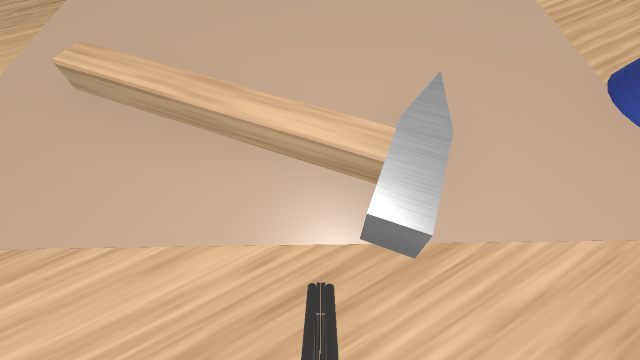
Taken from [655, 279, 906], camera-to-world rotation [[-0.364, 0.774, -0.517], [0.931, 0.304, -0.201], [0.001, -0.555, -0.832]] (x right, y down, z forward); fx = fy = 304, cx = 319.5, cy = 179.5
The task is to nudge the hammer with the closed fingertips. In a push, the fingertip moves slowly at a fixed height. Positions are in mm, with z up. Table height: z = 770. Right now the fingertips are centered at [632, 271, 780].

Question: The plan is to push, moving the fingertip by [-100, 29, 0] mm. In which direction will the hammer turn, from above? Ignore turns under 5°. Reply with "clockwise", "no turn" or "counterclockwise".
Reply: counterclockwise

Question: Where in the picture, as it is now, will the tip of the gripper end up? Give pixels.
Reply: [436, 145]

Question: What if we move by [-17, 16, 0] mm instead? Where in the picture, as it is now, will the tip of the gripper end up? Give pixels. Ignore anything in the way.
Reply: [372, 281]
